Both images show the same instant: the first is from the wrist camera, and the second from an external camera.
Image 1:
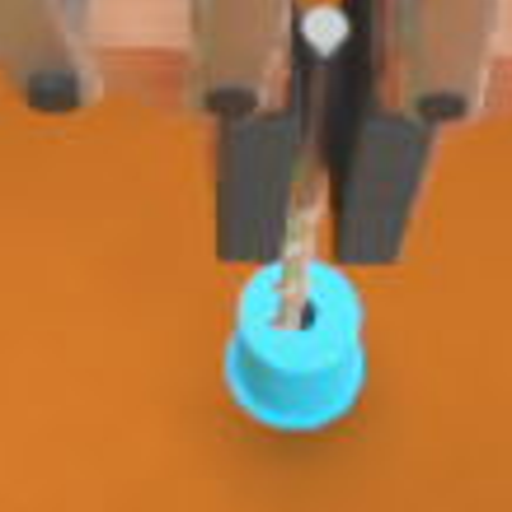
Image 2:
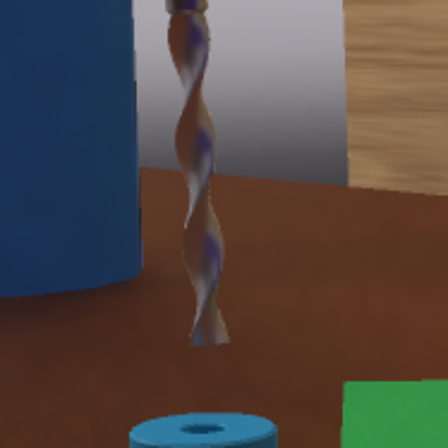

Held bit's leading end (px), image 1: (282, 324)
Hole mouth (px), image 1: (298, 313)
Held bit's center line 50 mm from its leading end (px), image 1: (306, 156)
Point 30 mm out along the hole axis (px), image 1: (307, 219)
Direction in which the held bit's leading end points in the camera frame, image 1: [-0.06, 0.24, 0.97]
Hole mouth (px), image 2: (203, 427)
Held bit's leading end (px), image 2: (209, 343)
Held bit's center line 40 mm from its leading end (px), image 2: (188, 25)
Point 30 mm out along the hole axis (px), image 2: (193, 185)
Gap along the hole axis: 9 mm
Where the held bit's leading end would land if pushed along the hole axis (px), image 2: (212, 416)
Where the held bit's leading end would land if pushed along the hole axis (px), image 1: (281, 349)

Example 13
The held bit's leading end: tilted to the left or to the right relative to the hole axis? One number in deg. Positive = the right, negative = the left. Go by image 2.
2

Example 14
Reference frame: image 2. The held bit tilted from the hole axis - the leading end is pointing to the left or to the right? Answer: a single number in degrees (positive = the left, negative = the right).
-2

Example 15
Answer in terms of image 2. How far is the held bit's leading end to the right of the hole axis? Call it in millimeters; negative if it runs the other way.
1

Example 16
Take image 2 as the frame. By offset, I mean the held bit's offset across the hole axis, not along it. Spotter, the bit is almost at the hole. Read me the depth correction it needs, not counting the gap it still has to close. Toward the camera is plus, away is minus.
+6 mm

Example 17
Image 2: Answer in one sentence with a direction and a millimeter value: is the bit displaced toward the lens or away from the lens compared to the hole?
It is displaced 6 mm away from the lens.

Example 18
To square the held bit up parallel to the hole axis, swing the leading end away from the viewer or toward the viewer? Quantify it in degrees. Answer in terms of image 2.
Away, 1°
